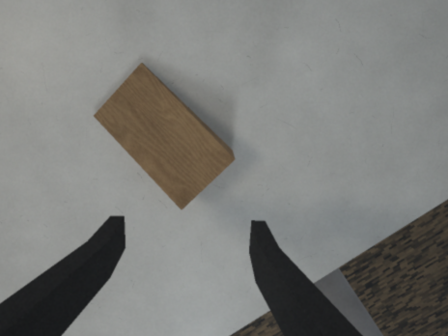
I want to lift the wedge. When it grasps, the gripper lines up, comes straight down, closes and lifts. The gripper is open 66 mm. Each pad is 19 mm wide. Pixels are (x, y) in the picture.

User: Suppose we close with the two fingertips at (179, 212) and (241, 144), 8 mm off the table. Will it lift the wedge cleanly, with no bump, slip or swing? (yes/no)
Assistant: yes
